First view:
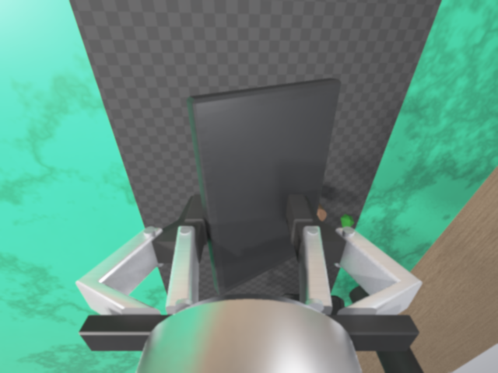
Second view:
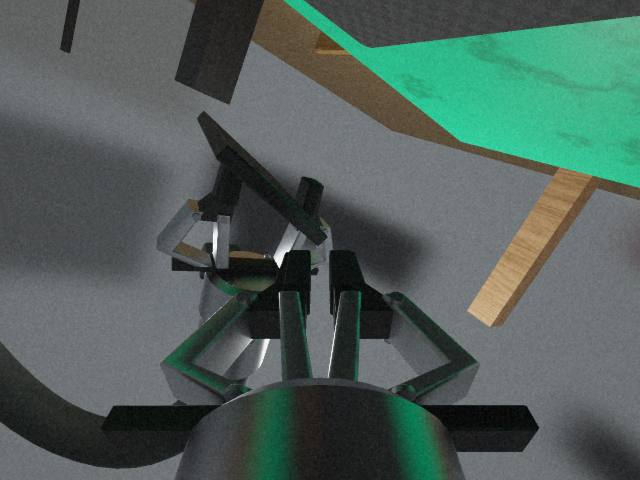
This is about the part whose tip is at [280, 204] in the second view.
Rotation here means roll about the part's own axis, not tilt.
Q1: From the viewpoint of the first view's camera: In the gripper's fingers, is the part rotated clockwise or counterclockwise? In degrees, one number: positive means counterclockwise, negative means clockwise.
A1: 31
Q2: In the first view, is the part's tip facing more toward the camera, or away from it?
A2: Away
